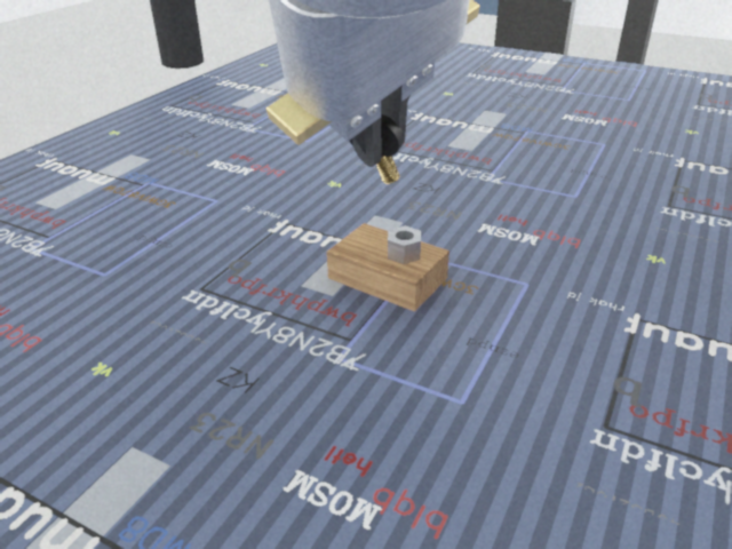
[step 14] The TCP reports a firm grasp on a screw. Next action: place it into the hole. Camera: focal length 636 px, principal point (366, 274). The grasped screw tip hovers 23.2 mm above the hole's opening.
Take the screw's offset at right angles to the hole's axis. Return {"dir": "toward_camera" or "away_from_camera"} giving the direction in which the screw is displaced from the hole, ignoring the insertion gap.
{"dir": "away_from_camera"}
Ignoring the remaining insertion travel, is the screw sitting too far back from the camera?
Yes.
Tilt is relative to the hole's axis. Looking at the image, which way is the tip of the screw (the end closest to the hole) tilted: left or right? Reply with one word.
right
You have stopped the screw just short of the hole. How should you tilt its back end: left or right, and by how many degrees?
Right, 18°
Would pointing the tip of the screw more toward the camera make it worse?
No
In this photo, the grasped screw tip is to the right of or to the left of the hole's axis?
left
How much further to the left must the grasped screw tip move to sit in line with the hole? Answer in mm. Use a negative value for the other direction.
-6
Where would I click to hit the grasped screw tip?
(391, 178)
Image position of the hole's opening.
(404, 235)
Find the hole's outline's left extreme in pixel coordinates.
(394, 235)
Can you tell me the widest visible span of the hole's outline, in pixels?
19
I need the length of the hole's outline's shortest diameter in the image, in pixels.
10
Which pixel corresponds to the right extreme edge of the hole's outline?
(414, 235)
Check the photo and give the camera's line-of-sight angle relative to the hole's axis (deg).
59
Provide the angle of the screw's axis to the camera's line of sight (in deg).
57
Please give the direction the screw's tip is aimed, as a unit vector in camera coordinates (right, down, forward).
[0.33, 0.69, 0.64]
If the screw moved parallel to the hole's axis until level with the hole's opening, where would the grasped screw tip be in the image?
(390, 224)
